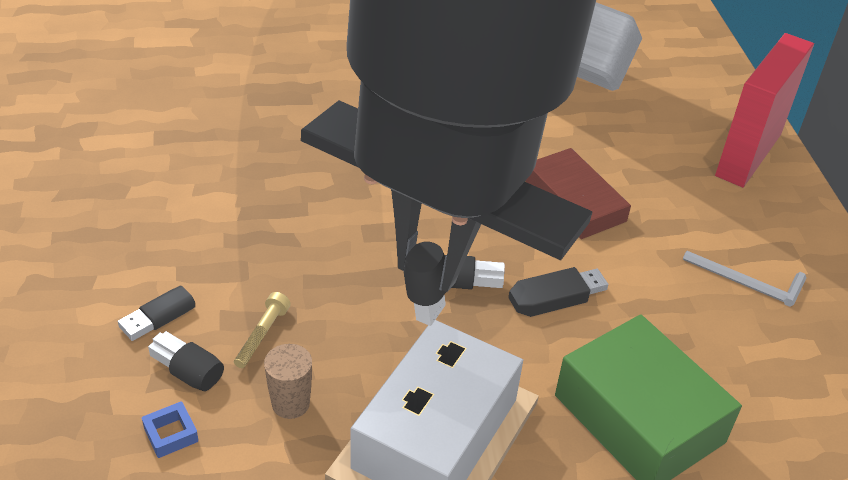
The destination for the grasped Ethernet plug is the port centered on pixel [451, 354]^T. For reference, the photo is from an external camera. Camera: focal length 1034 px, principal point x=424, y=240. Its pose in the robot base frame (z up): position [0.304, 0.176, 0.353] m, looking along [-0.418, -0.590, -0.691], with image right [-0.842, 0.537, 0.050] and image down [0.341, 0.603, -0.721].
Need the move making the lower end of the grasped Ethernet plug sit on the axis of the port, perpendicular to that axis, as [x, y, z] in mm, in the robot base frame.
[-18.8, -8.2, 0.0]
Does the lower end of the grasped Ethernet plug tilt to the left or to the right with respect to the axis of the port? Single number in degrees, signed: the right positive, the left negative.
7.0
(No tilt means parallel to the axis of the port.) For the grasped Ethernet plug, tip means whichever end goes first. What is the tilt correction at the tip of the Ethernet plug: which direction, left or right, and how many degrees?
Left, 7.0°
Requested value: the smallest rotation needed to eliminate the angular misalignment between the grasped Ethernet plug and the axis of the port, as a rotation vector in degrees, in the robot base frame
[0, -9, 0]
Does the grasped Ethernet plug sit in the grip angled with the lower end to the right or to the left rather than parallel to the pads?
right
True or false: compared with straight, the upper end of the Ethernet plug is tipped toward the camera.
True
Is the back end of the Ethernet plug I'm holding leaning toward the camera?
Yes.
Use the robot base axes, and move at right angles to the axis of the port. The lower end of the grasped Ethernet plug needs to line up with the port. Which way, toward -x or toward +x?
-x
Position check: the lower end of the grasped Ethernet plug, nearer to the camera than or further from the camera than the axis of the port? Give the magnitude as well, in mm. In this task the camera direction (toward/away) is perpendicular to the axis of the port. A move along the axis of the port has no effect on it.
nearer, 17.9 mm
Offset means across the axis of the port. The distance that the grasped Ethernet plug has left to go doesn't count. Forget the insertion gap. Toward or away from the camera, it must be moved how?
Away from the camera
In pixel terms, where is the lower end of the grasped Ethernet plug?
x=431, y=312
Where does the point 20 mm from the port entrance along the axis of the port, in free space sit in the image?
x=454, y=323
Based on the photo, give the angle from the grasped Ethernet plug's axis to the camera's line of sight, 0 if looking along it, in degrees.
37.6 deg
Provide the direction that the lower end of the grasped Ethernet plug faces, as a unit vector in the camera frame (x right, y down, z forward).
[0.08, 0.66, 0.75]
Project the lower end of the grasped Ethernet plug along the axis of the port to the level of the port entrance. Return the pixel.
x=425, y=384
